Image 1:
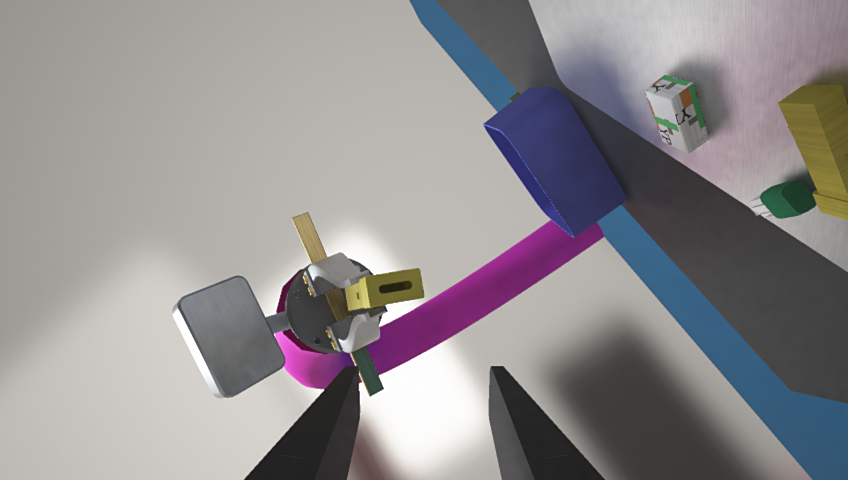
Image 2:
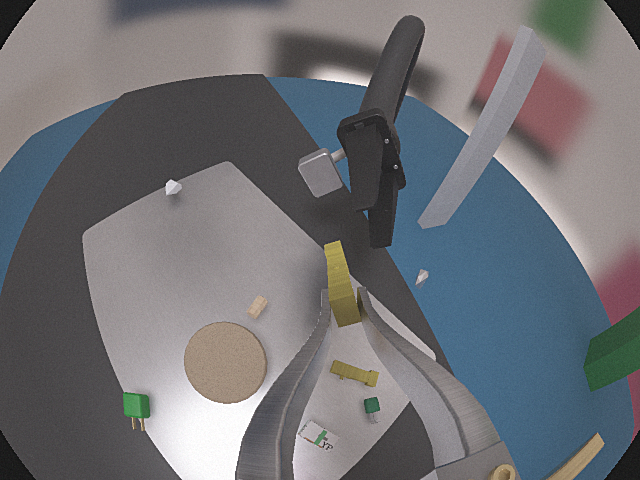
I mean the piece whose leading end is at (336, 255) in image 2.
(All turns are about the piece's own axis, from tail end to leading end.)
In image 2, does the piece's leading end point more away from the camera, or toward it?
away
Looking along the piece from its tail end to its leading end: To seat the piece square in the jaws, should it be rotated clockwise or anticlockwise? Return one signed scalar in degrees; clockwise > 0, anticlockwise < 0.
14
